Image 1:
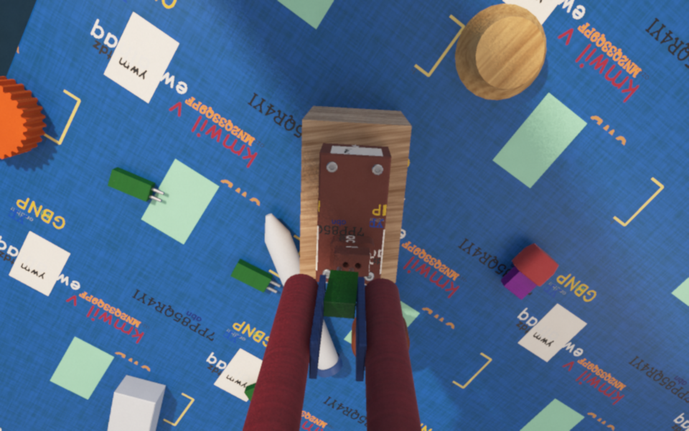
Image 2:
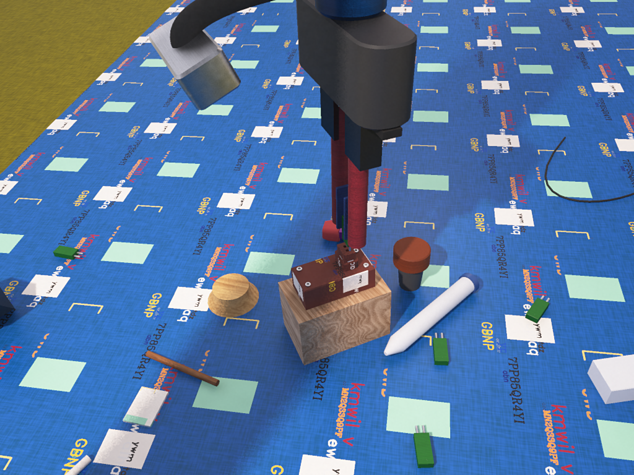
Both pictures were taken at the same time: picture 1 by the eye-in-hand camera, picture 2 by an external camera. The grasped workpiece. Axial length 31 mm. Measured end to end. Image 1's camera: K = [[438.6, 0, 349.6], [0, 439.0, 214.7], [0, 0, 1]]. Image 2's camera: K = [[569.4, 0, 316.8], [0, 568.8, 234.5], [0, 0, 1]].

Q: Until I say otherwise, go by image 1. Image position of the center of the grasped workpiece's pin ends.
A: [345, 269]
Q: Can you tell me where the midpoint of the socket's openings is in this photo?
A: [351, 265]
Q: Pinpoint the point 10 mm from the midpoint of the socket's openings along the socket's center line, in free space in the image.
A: [351, 277]
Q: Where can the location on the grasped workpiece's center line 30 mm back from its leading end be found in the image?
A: [339, 308]
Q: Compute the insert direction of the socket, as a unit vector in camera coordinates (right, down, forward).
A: [0.01, -0.35, 0.94]
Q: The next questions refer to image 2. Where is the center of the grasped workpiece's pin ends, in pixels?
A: [348, 248]
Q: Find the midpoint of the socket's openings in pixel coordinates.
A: [346, 248]
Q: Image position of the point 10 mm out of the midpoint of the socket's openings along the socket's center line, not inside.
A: [345, 238]
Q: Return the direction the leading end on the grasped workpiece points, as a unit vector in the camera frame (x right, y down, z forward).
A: [0.04, 0.73, 0.68]
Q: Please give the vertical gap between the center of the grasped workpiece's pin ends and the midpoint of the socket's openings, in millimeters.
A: 1.6 mm
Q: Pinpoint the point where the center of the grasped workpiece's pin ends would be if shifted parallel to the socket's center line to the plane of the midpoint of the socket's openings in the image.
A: [348, 249]
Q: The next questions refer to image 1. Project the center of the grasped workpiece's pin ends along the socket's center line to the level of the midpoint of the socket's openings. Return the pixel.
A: [345, 267]
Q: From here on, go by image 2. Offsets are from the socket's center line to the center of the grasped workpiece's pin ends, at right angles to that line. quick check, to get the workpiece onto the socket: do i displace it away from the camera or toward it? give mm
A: away from the camera, 1.9 mm
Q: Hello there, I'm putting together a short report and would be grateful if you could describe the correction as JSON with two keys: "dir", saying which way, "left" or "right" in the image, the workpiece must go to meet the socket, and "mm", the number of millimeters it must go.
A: {"dir": "left", "mm": 1.9}
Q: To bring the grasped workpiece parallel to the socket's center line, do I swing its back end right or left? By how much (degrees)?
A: Unclear from this view: probably between 18 deg left and 13 deg right. A closer look or another angle would help.
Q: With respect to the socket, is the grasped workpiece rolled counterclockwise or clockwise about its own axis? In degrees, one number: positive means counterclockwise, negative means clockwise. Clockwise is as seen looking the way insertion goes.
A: 0
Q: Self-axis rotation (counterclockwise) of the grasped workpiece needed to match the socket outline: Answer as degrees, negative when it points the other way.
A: 0
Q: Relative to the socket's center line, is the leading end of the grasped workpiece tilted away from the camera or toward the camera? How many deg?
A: Unclear from this view: probably between 13 deg toward and 18 deg away. I'd look again from closer, or from another side.
